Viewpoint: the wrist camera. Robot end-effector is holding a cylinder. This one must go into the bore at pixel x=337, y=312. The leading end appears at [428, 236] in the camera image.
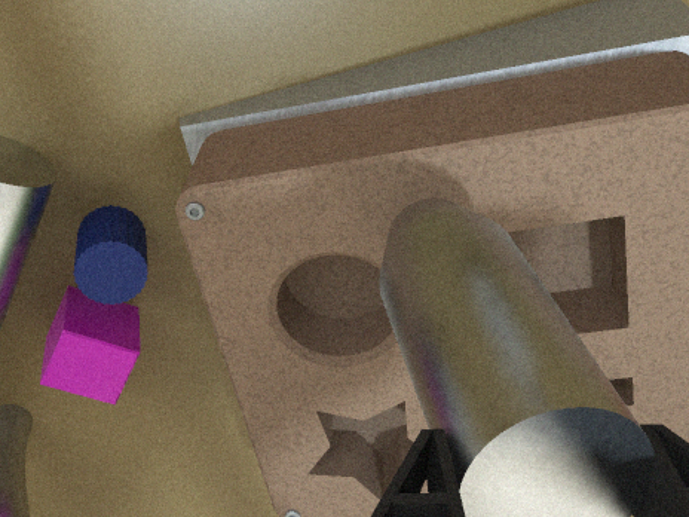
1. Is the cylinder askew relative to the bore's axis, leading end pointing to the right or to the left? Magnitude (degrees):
Left, 12°
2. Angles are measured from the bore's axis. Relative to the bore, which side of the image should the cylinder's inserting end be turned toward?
Right
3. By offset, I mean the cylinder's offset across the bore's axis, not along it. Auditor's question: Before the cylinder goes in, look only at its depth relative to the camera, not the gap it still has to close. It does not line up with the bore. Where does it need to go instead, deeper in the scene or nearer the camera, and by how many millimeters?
Deeper in the scene, 27 mm
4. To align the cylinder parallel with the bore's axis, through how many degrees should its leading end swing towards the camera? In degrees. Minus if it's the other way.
2
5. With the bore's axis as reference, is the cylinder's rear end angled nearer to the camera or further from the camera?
Nearer
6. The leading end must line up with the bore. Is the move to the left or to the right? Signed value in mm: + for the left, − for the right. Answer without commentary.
21
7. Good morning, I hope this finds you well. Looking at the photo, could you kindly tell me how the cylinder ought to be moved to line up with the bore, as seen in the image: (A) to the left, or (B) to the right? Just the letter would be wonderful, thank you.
A
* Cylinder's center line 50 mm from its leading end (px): [500, 374]
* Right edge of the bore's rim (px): [399, 313]
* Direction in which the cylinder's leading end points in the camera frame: [-0.11, -0.49, 0.87]
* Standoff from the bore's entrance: 8 mm
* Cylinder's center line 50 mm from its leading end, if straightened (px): [440, 383]
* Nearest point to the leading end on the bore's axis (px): [335, 332]
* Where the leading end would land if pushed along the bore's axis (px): [427, 217]
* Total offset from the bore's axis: 34 mm
